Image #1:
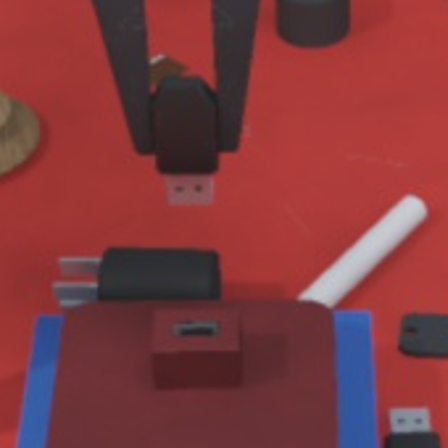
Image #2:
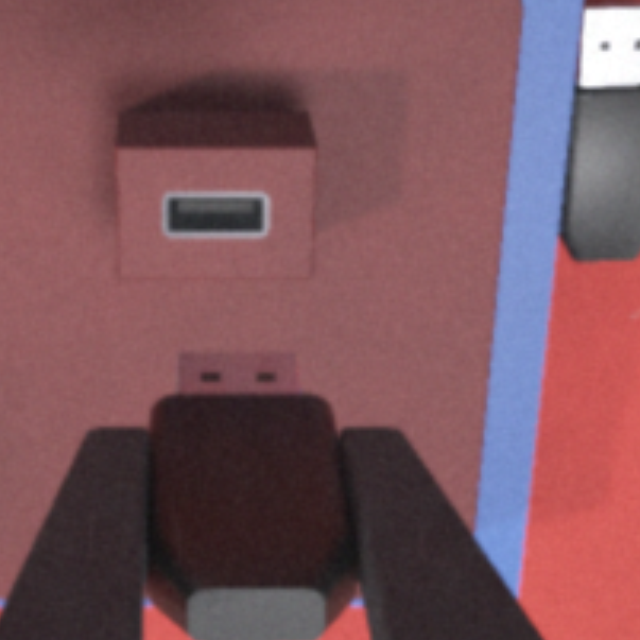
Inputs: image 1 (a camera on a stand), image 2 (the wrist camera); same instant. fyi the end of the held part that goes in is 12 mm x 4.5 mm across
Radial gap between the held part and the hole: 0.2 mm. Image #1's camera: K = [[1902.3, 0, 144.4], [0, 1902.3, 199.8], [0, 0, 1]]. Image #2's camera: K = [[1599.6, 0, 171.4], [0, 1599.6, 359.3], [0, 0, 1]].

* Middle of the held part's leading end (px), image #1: (190, 199)
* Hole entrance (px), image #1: (196, 328)
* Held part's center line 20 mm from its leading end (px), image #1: (186, 143)
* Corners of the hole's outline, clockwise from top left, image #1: (175, 323), (217, 323), (217, 334), (174, 334)
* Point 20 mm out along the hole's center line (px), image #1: (192, 276)
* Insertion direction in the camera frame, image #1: [0.07, 0.79, 0.61]
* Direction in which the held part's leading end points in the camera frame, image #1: [0.07, 0.76, 0.65]
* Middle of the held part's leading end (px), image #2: (235, 370)
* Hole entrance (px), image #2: (215, 214)
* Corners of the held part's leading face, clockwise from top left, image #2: (176, 350), (296, 350), (294, 389), (176, 390)
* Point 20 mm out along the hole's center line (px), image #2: (220, 273)
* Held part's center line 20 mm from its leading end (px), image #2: (244, 476)
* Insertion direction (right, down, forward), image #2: [0.00, -0.42, 0.91]
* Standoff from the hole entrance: 47 mm
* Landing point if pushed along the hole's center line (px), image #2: (222, 210)
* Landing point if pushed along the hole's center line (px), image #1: (199, 327)
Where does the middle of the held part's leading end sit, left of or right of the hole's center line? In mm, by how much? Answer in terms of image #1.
1 mm right
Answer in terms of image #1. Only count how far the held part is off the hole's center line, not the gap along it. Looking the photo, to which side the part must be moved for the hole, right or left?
Left
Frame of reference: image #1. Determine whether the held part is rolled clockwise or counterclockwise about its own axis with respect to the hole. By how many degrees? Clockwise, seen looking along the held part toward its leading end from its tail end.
0°
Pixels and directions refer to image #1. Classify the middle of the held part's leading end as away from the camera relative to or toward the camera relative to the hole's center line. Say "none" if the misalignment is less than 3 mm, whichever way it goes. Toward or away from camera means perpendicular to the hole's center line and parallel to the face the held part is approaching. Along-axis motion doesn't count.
none
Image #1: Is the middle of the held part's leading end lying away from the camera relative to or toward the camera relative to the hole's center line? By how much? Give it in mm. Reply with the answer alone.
0 mm
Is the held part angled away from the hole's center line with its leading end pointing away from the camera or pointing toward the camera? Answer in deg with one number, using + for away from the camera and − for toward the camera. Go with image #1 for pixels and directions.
+3
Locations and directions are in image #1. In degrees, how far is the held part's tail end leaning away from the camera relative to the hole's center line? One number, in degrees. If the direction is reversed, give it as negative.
-3
